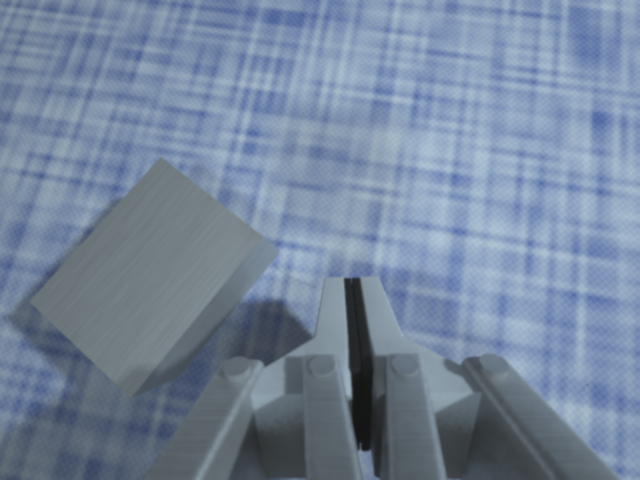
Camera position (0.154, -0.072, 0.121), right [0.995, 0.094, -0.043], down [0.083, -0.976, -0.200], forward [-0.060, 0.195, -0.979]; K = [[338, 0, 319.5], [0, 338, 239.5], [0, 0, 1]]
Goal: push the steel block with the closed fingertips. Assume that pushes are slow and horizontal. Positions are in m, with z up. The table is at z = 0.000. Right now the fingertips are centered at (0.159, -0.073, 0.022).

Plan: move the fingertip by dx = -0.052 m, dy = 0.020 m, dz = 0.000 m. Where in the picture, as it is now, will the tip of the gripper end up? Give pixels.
(185, 230)

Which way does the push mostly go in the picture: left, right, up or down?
left

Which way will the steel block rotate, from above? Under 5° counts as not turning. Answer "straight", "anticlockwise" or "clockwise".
anticlockwise

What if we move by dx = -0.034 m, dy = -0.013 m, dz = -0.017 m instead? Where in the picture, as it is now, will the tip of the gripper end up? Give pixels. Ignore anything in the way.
(244, 343)

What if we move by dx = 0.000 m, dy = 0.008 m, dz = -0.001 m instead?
(353, 284)

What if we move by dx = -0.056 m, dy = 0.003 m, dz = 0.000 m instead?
(162, 284)
